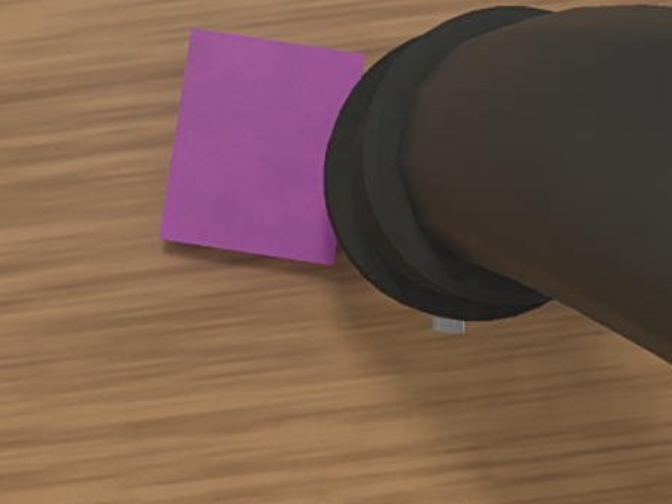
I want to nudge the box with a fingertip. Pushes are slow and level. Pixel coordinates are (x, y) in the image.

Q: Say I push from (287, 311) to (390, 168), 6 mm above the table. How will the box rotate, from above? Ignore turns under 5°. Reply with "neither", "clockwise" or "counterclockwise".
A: counterclockwise
